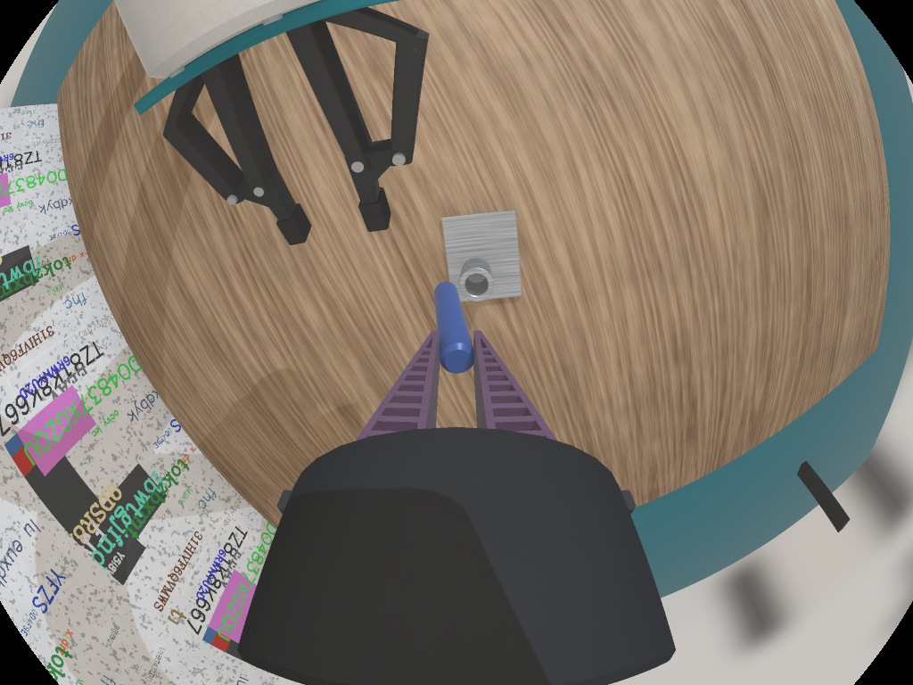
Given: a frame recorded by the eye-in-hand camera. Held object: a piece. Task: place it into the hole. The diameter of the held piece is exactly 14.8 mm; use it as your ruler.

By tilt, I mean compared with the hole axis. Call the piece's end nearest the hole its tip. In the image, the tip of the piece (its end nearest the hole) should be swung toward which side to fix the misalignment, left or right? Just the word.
right
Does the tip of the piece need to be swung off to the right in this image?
Yes.
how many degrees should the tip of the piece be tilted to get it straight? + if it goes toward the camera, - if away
-2.4°
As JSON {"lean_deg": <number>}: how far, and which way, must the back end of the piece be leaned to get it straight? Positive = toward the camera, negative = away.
{"lean_deg": 2.4}
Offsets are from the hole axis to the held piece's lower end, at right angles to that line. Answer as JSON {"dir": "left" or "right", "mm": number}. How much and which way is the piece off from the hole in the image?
{"dir": "left", "mm": 19}
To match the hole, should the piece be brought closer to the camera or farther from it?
Closer
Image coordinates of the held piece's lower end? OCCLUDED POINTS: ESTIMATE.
(445,291)
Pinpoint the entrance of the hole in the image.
(476,285)
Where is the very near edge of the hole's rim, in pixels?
(478,273)
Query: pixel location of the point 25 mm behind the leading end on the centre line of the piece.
(448,306)
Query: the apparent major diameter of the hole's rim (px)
23
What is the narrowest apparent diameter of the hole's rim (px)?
22
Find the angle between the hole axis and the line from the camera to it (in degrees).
15.3
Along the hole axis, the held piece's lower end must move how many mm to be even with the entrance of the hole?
8 mm
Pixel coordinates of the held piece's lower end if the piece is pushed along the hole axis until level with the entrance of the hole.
(446,288)
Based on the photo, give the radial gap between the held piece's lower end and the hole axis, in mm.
20
